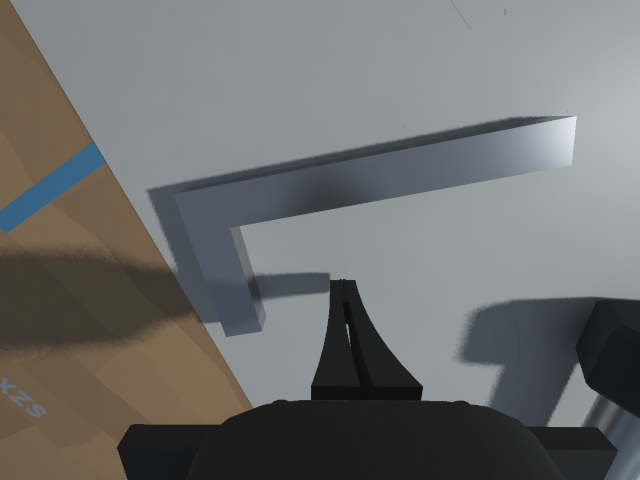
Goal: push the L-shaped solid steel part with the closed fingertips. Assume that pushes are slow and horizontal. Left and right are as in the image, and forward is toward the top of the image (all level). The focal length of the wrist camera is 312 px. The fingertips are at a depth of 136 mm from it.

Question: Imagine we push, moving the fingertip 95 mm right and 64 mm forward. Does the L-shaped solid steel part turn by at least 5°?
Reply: No

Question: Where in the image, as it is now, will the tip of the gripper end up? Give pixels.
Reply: (609, 134)
